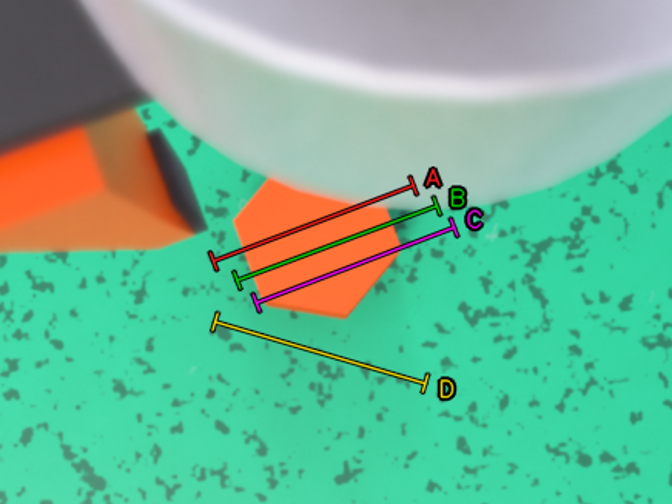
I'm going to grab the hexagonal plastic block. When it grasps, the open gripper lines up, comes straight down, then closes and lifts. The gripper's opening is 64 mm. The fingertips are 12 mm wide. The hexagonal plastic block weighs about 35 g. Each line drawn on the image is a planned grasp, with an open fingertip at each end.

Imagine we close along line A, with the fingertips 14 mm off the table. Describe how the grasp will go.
It's held firmly, and lifts cleanly.
